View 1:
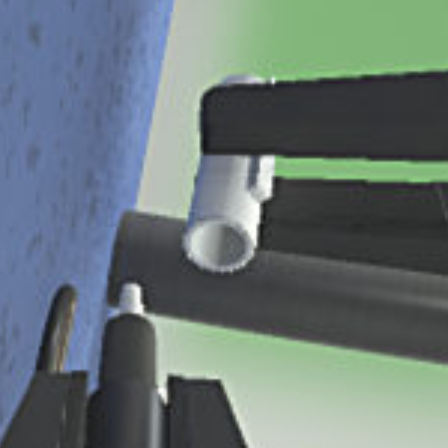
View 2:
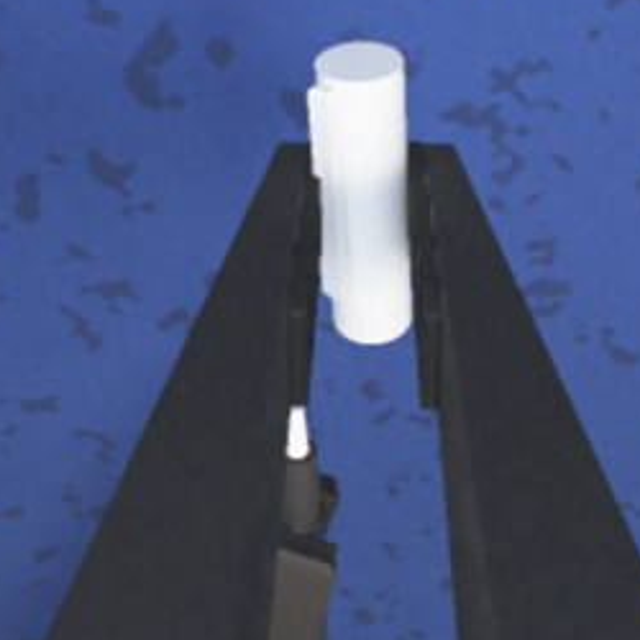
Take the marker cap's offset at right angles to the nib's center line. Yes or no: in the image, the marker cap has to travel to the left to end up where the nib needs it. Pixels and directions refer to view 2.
Yes
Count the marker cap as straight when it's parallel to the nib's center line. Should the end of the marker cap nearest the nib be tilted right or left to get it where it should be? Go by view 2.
left
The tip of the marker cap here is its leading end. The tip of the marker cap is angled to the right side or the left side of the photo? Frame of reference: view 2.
It is angled to the right side.
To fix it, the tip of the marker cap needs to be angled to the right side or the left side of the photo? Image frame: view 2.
It needs to be angled to the left side.
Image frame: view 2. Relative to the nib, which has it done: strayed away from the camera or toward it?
toward
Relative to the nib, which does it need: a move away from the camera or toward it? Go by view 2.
away
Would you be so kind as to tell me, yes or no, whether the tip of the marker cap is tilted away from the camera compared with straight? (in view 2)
Yes
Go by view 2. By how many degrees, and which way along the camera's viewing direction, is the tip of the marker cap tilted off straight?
8° away from the camera
